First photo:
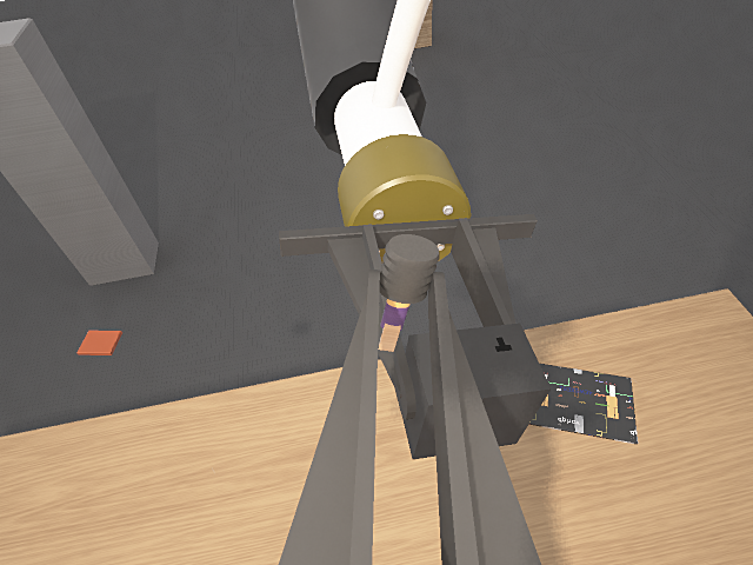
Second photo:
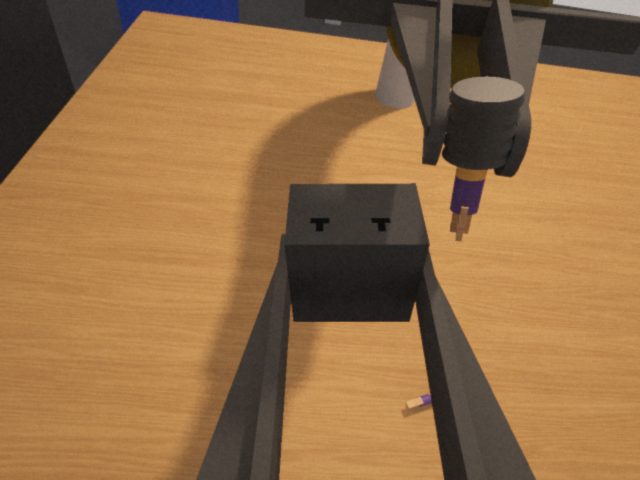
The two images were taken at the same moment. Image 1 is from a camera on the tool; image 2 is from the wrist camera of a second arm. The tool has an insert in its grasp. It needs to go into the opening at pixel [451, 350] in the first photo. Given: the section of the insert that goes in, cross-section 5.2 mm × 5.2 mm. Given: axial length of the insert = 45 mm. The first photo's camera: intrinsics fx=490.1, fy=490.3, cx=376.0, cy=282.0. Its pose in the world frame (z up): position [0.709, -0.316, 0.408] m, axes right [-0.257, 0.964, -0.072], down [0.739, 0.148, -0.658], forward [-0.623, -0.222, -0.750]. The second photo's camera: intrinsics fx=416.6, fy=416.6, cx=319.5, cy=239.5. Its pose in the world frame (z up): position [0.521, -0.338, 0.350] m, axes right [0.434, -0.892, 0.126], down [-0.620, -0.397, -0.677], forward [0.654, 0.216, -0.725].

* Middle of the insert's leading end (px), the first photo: [386, 344]
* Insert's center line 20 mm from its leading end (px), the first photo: [397, 307]
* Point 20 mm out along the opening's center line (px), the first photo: [462, 313]
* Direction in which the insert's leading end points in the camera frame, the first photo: [-0.15, 0.69, 0.71]
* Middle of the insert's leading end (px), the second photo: [458, 235]
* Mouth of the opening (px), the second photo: [381, 224]
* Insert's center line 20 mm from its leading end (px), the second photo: [469, 181]
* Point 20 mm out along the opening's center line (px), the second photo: [388, 171]
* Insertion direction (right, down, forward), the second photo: [0.02, 0.68, 0.73]
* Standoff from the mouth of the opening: 0 mm
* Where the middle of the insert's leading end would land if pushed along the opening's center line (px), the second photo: [458, 235]
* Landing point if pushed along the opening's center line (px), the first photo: [386, 345]
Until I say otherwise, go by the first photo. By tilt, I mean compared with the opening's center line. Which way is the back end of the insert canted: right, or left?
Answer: It's canted right.
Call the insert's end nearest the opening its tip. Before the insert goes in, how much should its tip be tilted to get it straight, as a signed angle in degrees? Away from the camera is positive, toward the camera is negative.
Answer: +2°
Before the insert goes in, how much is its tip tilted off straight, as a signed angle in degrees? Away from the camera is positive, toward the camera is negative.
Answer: -2°
